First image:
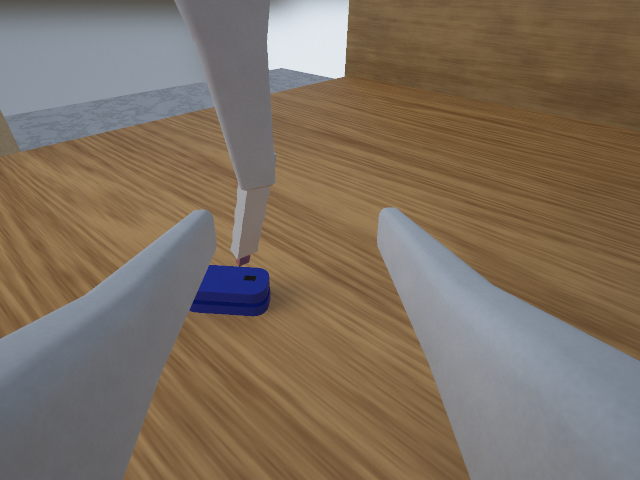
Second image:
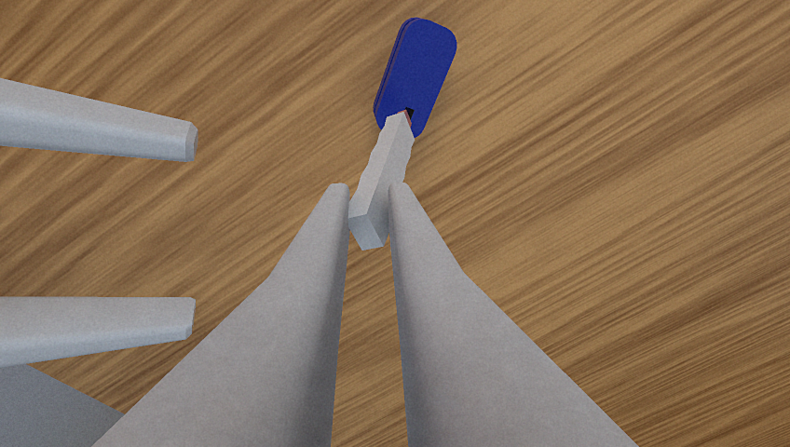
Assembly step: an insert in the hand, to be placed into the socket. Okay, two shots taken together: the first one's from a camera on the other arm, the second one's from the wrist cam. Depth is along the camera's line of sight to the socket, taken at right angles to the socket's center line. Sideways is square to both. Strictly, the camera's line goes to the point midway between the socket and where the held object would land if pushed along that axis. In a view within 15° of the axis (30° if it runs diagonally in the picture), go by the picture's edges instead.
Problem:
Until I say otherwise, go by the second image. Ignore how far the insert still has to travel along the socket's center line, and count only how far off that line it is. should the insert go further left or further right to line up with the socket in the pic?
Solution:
further right
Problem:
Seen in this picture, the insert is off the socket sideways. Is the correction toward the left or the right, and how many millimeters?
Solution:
Toward the right, 1.5 mm
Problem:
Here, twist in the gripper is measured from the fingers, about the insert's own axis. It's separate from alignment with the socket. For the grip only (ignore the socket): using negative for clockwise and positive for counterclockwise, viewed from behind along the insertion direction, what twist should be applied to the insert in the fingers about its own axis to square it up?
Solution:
-23.5°
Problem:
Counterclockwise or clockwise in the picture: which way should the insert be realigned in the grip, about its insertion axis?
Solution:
clockwise
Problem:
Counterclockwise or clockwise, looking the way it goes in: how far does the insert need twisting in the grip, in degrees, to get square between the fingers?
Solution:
clockwise, 23.5 degrees
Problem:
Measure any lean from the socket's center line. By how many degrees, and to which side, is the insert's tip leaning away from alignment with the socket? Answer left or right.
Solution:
19.2 degrees, right
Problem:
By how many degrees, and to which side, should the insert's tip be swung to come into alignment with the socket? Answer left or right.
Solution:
19.2 degrees, left
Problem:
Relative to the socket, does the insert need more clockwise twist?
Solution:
Yes.
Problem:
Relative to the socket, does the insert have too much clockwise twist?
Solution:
No.
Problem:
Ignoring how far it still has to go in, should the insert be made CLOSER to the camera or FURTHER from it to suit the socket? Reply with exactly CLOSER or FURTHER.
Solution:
FURTHER
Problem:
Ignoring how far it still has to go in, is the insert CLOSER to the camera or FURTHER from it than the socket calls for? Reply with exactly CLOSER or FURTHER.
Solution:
CLOSER
